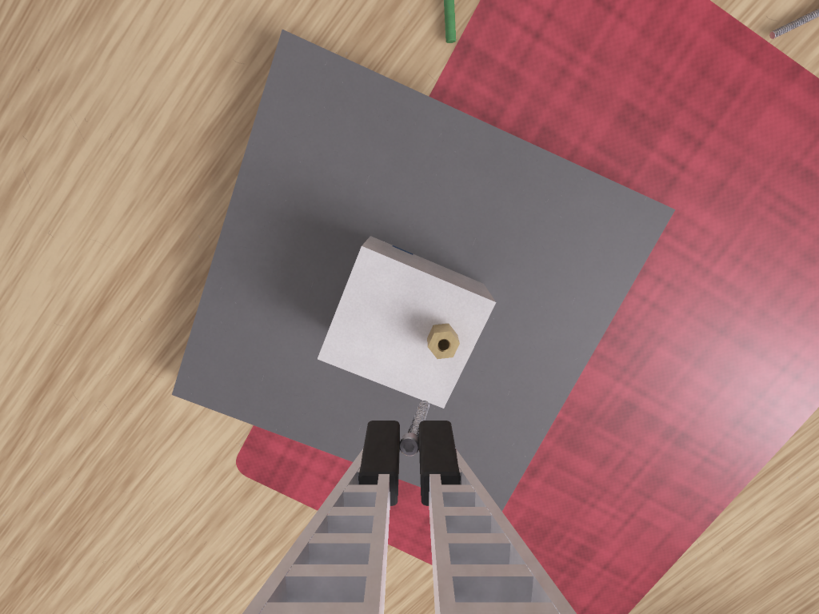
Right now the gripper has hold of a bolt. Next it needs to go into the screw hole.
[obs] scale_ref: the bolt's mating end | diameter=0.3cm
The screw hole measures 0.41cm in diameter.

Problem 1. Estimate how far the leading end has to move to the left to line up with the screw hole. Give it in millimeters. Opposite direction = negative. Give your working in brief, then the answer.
Leading end at (424,405), screw hole at (443,345)
Gap along the axis ≈ 34.7 mm
Pushed straight in, it lands at (422,357)
Its miss has a component of 22.0 px to the left
Scale that way ≈ 2.83 px/mm
Offset = 22.0 / 2.83 = 7.8 mm
Final answer: -7.8
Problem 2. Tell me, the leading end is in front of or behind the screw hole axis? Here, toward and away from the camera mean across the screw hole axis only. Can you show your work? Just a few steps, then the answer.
Leading end at (424,405), screw hole at (443,345)
Gap along the axis ≈ 34.7 mm
Pushed straight in, it lands at (422,357)
Its miss has a component of 10.5 px away from the viewer
Scale that way ≈ 2.65 px/mm
Offset = 10.5 / 2.65 = 4.0 mm
Final answer: Behind
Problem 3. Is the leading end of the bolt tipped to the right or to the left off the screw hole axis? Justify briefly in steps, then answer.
Leading end at (424,405)
20 mm back along its center line: (412,436)
If it were straight, that would be at (426,445)
The difference has a component of 12.3 px to the left
At about 4.24 px/mm, that's 12.3 / 4.24 = 2.9 mm
Its back end leans asin(2.9 / 20) = 8° that way, so its leading end points to the right
Final answer: Right
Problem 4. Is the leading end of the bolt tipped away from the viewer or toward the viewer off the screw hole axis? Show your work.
Leading end at (424,405)
20 mm back along its center line: (412,436)
If it were straight, that would be at (426,445)
The difference has a component of 9.3 px toward the viewer
At about 3.75 px/mm, that's 9.3 / 3.75 = 2.5 mm
Its back end leans asin(2.5 / 20) = 7° that way, so its leading end points away from the viewer
Final answer: Away
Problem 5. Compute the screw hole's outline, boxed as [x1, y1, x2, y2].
[437, 339, 449, 350]
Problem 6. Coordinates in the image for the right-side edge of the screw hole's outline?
(449,344)
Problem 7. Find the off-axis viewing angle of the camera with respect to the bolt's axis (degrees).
23°
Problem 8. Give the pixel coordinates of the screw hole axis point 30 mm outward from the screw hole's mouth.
(449,382)
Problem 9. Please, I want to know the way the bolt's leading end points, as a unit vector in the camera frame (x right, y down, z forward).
[0.17, -0.16, 0.97]
